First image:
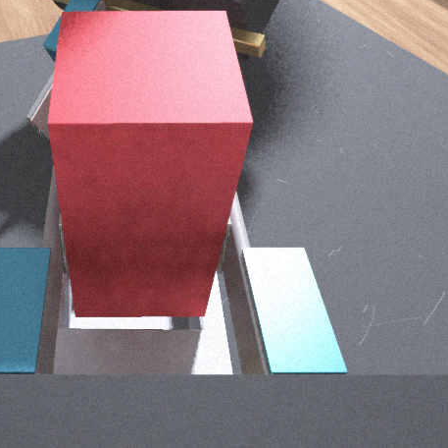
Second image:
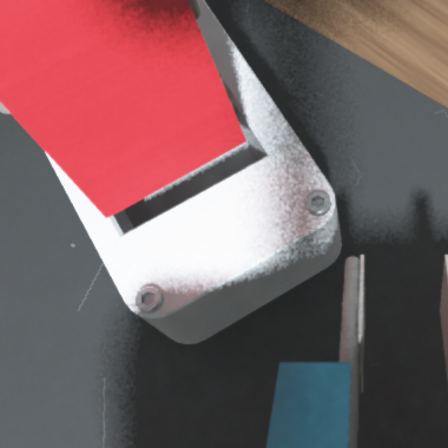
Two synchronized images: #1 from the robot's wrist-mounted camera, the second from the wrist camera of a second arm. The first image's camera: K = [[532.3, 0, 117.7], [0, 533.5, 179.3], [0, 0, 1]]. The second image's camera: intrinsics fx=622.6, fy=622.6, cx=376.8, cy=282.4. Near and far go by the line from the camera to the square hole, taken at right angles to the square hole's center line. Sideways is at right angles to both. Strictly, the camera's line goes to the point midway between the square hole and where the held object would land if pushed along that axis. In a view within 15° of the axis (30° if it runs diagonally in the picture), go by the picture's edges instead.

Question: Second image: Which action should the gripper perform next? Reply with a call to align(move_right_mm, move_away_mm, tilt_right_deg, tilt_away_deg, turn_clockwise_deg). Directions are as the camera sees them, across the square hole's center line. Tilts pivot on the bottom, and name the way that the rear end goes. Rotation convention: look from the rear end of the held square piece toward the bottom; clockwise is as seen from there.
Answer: align(2.4, 0.5, 0, -8, 1)
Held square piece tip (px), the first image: (138, 261)
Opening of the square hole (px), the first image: (130, 271)
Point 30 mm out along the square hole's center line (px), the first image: (132, 205)
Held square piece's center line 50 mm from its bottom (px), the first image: (142, 153)
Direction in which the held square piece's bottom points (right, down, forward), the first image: [0.01, 0.66, 0.75]
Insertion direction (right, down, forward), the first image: [0.00, 0.76, 0.66]
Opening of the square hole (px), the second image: (159, 131)
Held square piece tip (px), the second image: (146, 128)
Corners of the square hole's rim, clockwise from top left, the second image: (55, 111), (194, 41), (267, 152), (121, 232)
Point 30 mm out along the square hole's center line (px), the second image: (114, 57)
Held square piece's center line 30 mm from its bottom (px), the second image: (89, 37)
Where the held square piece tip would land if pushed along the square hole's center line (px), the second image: (152, 137)
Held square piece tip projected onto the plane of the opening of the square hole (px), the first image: (137, 270)
